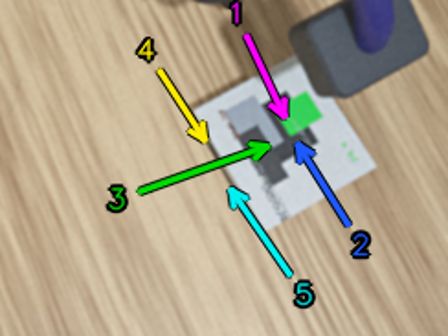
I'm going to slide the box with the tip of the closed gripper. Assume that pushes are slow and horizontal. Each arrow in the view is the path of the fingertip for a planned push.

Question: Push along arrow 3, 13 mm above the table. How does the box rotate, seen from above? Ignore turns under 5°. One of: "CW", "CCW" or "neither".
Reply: neither
